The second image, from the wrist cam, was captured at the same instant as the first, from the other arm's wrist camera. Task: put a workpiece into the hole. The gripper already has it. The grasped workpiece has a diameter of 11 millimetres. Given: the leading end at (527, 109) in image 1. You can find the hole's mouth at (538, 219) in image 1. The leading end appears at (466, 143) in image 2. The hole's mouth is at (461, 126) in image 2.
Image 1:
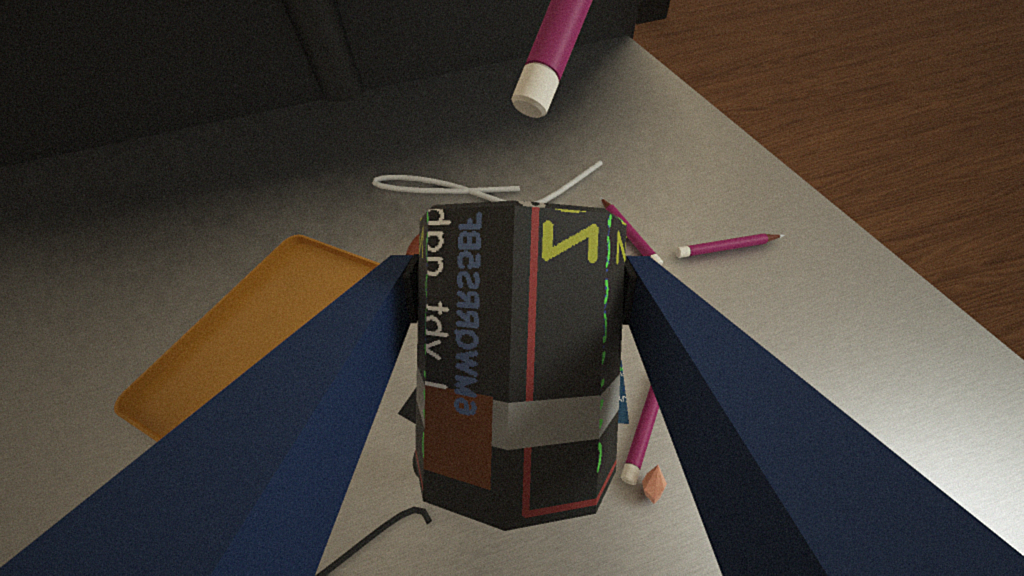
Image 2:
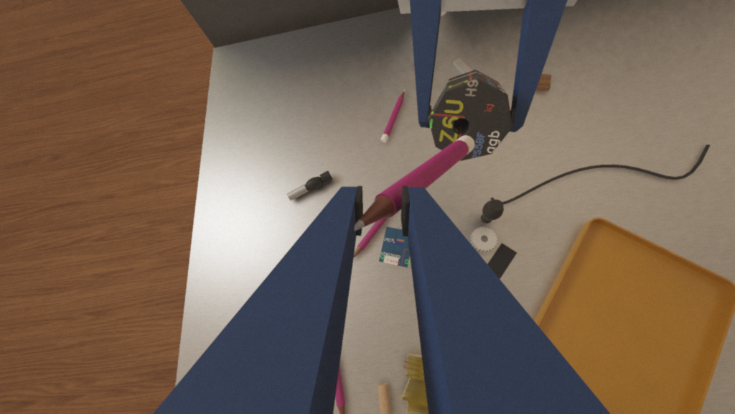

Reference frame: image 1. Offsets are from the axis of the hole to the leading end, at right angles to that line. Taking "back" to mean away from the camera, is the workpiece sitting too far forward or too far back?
too far back

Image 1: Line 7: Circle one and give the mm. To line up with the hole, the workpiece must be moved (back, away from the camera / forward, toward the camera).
Forward, toward the camera, 2.3 mm

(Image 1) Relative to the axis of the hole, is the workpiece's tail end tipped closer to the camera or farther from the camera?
Farther

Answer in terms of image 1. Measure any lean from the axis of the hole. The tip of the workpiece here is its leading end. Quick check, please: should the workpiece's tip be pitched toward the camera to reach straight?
No

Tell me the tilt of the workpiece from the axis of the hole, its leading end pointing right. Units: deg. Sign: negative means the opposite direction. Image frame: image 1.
-20

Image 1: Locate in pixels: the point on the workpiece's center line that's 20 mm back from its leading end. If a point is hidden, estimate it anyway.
(553, 44)

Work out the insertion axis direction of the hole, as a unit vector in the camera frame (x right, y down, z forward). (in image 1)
[-0.03, 1.00, 0.05]

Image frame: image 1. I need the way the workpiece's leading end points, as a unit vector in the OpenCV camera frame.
[-0.38, 0.93, 0.03]

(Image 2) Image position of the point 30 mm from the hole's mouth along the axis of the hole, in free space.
(460, 138)

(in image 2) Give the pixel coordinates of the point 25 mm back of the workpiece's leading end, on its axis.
(450, 156)

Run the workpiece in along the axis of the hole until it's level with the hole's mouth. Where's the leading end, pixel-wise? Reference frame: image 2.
(466, 130)

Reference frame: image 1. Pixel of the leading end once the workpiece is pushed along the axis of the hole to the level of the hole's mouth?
(524, 219)

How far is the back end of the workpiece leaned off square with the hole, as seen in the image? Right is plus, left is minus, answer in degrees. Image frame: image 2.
-20°

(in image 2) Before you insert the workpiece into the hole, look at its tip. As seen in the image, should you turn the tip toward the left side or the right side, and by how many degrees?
The left side, 20 degrees

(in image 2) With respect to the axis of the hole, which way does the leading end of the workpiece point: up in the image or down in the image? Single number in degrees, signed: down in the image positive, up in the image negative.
-2

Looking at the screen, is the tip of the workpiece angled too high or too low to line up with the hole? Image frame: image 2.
Too high
